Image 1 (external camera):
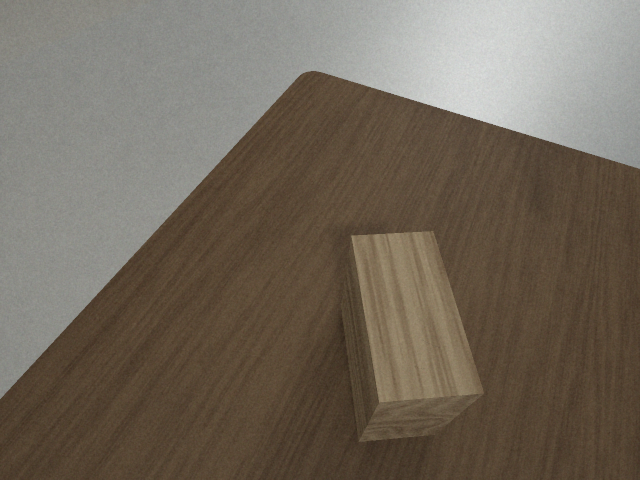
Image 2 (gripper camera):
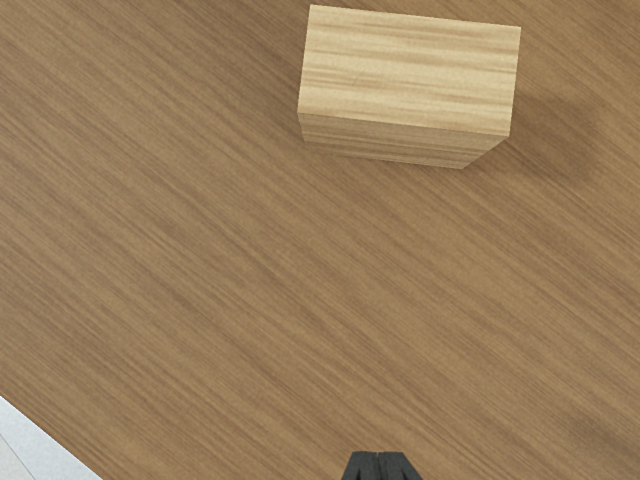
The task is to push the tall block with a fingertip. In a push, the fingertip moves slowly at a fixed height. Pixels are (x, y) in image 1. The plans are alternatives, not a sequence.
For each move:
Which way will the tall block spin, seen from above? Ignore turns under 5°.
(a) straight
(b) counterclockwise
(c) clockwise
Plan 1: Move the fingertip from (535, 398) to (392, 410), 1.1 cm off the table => c
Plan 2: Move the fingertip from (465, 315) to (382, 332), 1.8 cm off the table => b
